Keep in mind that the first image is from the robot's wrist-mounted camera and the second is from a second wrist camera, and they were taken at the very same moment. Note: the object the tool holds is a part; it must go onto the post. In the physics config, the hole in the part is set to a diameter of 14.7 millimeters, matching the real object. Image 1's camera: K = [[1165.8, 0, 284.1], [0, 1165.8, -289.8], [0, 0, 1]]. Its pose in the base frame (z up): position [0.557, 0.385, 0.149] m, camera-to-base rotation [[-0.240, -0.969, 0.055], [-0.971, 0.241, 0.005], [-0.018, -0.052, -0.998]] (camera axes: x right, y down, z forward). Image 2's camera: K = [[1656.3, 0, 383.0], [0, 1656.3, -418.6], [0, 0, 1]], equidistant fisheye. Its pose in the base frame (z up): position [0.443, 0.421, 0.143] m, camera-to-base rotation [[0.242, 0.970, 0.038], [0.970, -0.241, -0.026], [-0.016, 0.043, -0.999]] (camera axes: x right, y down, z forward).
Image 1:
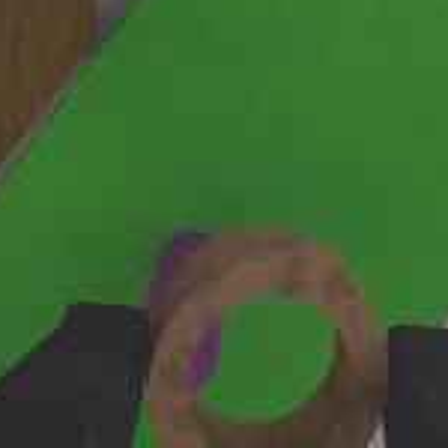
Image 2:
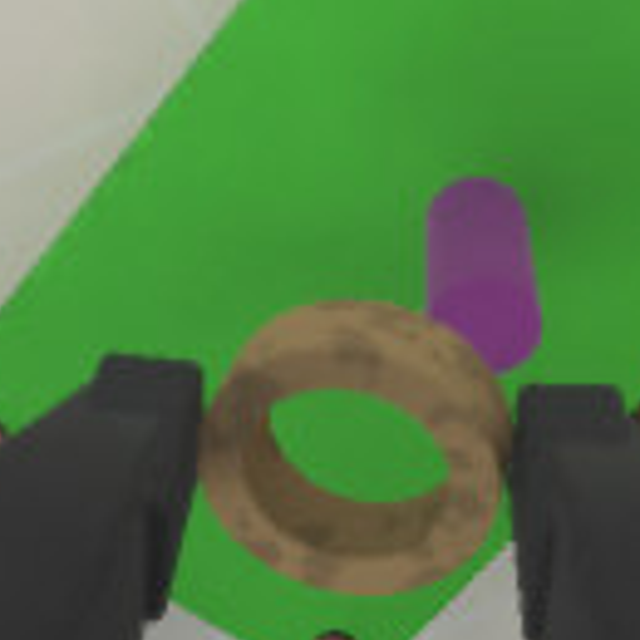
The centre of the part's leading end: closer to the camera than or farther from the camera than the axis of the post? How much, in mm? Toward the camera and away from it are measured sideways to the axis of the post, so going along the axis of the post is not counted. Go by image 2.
Farther, 4.2 mm

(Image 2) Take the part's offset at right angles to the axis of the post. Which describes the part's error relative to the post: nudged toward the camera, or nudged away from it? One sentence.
It's nudged away from the camera.

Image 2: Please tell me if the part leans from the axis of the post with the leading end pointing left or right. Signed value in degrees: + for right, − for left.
10

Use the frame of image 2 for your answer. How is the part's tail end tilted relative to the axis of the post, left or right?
Left
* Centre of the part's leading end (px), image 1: (258, 342)
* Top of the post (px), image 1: (174, 352)
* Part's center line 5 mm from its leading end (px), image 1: (266, 368)
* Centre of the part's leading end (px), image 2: (367, 422)
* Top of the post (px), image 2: (485, 327)
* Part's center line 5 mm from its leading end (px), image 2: (353, 457)
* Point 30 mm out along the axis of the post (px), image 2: (504, 553)
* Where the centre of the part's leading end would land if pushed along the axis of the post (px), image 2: (369, 376)
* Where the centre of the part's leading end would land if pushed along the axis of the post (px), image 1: (261, 308)
